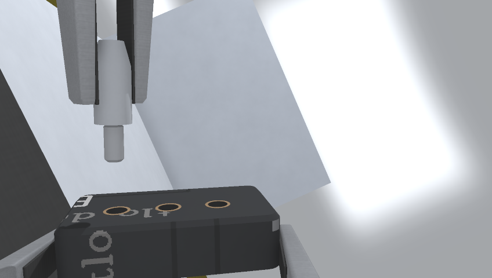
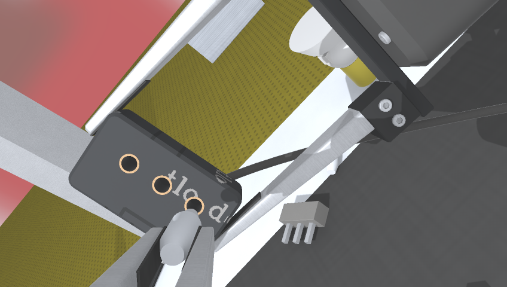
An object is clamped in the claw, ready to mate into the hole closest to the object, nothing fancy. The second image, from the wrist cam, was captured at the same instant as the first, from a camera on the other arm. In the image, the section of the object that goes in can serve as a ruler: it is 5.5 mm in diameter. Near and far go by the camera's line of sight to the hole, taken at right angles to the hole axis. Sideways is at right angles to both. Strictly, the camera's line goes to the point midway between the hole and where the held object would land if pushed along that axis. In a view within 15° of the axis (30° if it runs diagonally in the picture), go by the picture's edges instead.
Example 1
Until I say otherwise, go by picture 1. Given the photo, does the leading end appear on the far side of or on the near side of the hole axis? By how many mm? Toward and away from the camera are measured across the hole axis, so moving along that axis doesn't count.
Near side, 1.7 mm
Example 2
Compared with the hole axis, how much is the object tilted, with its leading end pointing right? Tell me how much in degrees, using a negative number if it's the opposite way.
-2
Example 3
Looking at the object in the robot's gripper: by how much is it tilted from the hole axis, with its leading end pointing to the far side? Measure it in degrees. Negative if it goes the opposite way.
-1
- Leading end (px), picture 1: (114, 161)
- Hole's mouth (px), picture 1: (116, 210)
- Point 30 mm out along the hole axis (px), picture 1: (111, 110)
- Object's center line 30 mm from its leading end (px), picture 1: (111, 55)
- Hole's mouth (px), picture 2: (194, 206)
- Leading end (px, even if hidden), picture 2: (191, 215)
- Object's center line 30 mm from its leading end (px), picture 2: (175, 248)
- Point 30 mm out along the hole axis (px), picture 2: (183, 234)
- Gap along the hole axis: 15.4 mm
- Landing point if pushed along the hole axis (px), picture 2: (195, 202)
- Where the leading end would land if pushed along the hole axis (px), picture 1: (117, 212)
